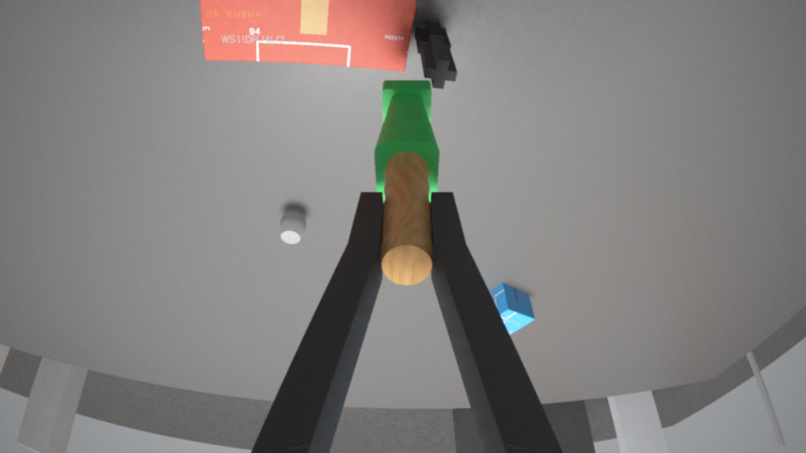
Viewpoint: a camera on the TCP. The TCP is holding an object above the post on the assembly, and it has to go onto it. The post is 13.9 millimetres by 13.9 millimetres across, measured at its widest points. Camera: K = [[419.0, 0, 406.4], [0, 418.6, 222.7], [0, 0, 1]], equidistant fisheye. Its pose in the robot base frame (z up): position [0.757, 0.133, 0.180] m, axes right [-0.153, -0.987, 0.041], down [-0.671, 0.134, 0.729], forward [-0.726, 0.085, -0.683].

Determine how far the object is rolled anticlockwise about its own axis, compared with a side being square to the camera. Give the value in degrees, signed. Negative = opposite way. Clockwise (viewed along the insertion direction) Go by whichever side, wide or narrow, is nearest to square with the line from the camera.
0
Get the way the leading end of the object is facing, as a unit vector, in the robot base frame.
[-0.02, -0.04, -1.00]
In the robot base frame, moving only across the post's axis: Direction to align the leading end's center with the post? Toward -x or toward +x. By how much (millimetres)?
+x, 7.4 mm
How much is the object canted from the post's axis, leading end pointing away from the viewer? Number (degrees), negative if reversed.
1
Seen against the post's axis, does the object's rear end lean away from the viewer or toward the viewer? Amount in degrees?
toward, 1°
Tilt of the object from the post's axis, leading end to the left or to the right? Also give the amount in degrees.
right, 2°
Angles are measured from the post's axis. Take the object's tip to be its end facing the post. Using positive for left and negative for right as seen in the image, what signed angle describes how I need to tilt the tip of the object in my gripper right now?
2°
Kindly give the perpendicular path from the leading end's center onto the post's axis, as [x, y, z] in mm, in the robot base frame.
[7.4, -16.3, 0.0]
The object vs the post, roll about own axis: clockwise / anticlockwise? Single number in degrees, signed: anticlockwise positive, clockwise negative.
8
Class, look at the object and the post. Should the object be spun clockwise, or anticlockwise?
clockwise
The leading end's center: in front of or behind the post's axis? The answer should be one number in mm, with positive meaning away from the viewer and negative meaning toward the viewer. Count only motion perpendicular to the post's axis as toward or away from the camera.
7.4
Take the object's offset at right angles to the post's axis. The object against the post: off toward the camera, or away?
away
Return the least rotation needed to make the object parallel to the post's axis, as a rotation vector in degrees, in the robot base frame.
[2, -1, 0]
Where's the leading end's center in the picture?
(406,100)
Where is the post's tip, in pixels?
(440,74)
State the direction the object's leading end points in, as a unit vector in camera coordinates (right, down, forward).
[0.00, -0.72, 0.69]
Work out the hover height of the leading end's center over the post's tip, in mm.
5.0 mm
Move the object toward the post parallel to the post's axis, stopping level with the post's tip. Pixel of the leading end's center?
(406,94)
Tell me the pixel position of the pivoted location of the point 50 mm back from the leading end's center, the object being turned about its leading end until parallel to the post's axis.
(412,173)
